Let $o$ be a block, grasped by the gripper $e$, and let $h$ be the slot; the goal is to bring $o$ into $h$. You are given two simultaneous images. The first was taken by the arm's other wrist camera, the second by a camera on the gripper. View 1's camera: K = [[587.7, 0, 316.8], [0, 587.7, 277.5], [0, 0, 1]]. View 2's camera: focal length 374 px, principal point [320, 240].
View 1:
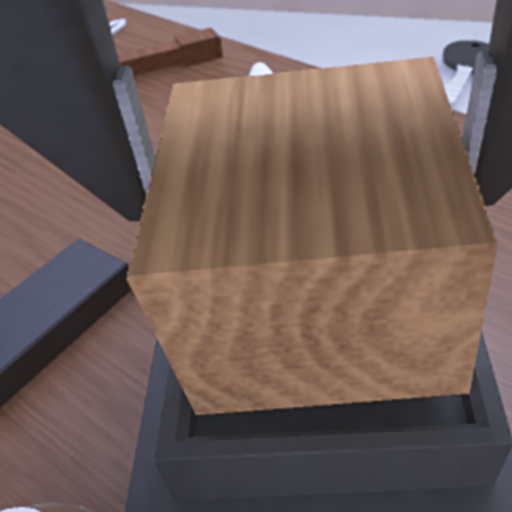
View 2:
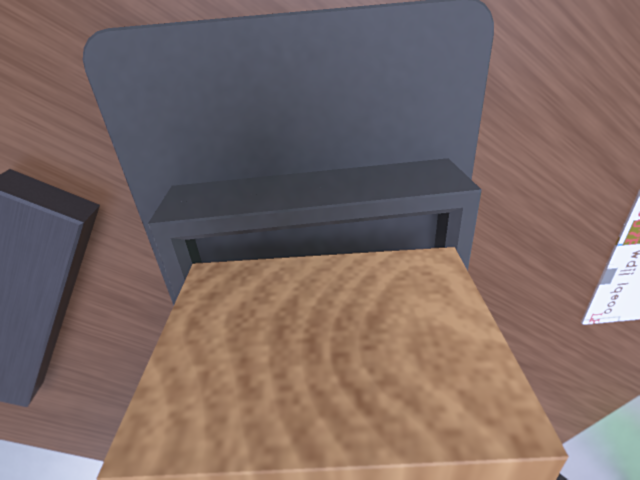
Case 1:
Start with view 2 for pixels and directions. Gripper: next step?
Swing the block's rear end 4° to the right, pivoting on its leading end. Then guide it straight in.
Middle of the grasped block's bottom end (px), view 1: [325, 299]
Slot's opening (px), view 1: [325, 312]
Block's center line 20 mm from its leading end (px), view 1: [316, 235]
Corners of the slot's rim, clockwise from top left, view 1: [210, 233], [429, 223], [477, 418], [186, 432]
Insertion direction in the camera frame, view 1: [0.03, 0.68, 0.73]
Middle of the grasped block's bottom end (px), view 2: [329, 343]
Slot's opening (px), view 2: [327, 328]
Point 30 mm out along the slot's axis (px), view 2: [342, 445]
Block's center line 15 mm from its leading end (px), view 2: [331, 399]
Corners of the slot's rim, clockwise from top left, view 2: [182, 244], [452, 216], [430, 387], [235, 409]
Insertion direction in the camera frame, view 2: [-0.08, -0.53, 0.85]
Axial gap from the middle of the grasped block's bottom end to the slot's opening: 5.0 mm
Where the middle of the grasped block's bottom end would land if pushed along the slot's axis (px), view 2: [327, 328]
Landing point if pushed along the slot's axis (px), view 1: [325, 313]

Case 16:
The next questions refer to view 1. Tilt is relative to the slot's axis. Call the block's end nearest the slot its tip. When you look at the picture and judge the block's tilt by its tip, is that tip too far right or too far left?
The tip is too far right.
